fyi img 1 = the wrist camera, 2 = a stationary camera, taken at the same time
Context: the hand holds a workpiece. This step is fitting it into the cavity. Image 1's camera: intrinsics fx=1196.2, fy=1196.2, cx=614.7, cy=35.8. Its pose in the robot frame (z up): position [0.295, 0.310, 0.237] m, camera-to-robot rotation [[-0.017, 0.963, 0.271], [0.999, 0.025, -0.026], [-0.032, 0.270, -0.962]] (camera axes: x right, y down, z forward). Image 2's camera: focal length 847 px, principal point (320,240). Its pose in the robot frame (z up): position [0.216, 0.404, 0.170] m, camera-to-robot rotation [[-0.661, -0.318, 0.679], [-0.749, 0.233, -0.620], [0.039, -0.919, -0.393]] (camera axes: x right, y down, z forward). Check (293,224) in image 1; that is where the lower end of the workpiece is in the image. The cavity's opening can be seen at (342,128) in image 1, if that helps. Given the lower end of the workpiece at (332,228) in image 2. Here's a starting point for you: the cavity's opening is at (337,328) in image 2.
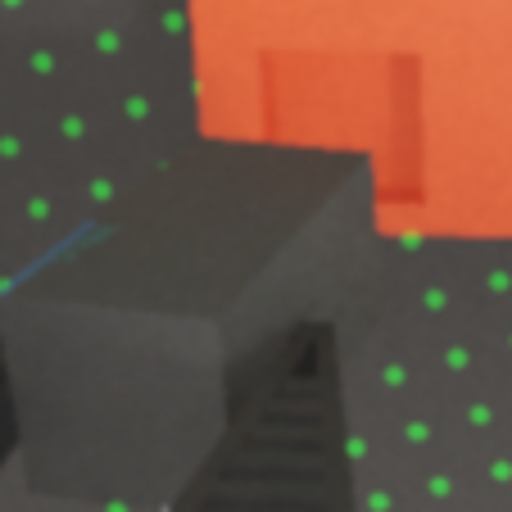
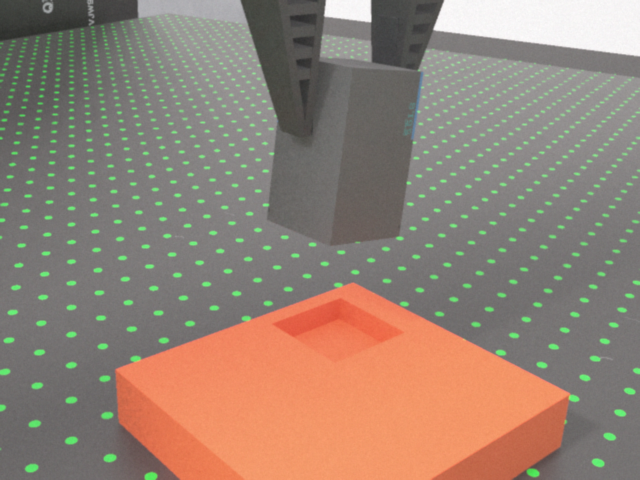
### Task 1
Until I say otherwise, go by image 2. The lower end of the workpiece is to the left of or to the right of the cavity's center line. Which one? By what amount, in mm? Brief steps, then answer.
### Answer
Leading end at (332,228), cavity at (337,328)
Gap along the axis ≈ 28.2 mm
Pushed straight in, it lands at (328,322)
Its miss has a component of 10.1 px left
Scale that way ≈ 3.63 px/mm
Offset = 10.1 / 3.63 = 2.8 mm
Answer: 2.8 mm left
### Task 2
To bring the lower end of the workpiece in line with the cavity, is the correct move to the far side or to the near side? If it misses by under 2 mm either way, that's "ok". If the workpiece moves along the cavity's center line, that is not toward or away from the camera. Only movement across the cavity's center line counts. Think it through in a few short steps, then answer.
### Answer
Image 2: leading end at (332,228), cavity at (337,328)
Image 1: leading end at (293,224), cavity at (342,128)
Let g be the gap along the axis, d the offset away from image 2's camera, and s the offset to the right in image 2
s ≈ -2.8 mm
In image 2 it looks 26.0 mm out along the axis: 0.87 g + 0.48 d = 26.0
In image 1 it looks 14.6 mm out along the axis: 0.42 g + 0.9 d - 0.12 s = 14.6
Solving: g = 28.5 mm, d = 2.6 mm
Answer: Near side
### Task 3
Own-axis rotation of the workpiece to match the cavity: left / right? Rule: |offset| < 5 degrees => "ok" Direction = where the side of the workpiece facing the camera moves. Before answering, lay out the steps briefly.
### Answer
Across its leading end, its midline runs from (297,232) to (365,224)
Matched to the cavity, that would run from (297,232) to (365,224)
So it's rolled about 0°
Answer: ok
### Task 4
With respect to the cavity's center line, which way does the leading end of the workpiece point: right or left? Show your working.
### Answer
Leading end at (332,228)
30 mm back along its center line: (347,115)
If it were straight, that would be at (338,117)
The difference has a component of 8.9 px right
At about 3.97 px/mm, that's 8.9 / 3.97 = 2.2 mm
Its tail end leans asin(2.2 / 30) = 4° that way, so its leading end points left
Answer: Left
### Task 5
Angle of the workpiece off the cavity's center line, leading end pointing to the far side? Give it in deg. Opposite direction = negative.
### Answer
-8
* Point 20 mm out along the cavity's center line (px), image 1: (308,176)
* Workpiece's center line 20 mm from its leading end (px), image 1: (223,298)
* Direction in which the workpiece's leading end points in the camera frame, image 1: [0.18, -0.31, 0.93]
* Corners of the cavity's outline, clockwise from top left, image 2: (271,323), (340,297), (405,332), (334,363)
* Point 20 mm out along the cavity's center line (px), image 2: (341,261)
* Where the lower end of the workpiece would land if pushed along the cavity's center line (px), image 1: (344,151)
